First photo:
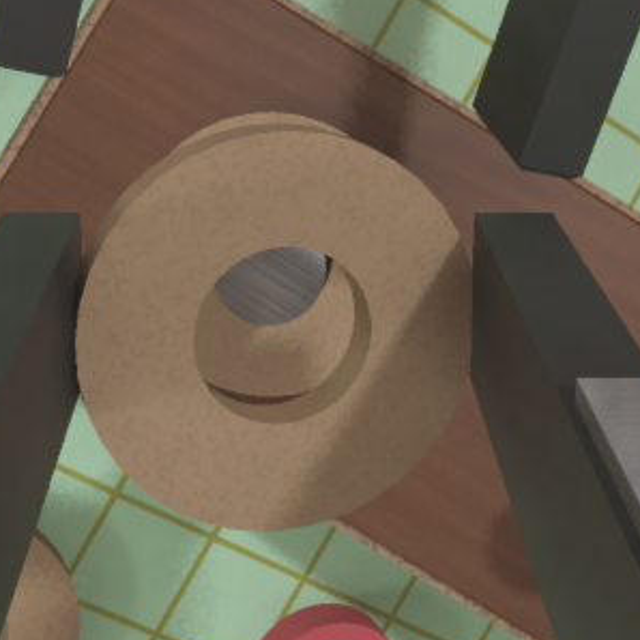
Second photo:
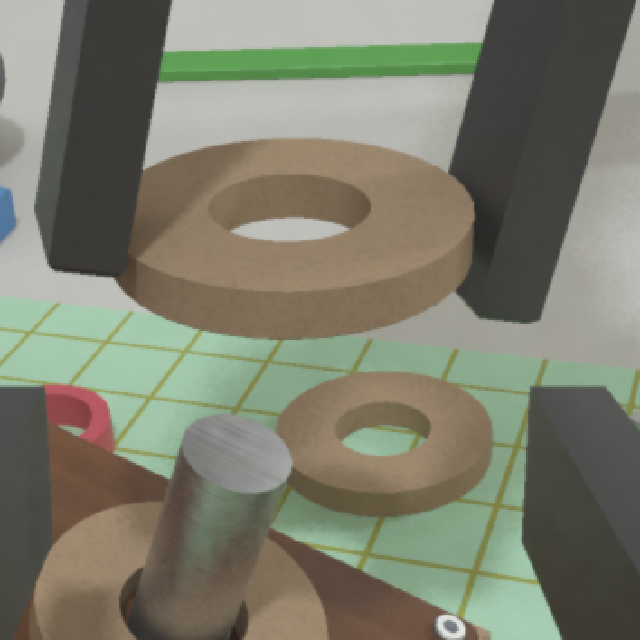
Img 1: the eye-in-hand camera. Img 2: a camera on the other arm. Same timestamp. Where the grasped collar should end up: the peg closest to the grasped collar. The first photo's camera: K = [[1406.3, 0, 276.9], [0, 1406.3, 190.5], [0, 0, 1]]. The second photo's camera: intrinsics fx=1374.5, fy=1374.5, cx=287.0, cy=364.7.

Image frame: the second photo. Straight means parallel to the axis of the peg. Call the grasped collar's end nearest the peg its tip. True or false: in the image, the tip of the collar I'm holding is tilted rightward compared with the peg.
True
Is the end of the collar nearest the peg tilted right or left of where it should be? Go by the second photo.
right
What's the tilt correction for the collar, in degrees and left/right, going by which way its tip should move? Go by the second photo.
17° left
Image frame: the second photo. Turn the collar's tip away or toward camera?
away
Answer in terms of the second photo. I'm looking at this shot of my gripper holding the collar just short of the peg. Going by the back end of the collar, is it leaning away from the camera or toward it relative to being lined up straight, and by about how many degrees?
Away from the camera, 5°
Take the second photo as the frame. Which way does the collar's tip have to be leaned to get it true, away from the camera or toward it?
Away
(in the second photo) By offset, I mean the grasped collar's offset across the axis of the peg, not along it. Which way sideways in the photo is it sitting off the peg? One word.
left
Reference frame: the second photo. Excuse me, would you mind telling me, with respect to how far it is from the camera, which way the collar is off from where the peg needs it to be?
Too far from the camera
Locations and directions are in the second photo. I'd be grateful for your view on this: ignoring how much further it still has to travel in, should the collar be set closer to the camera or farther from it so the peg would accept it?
closer
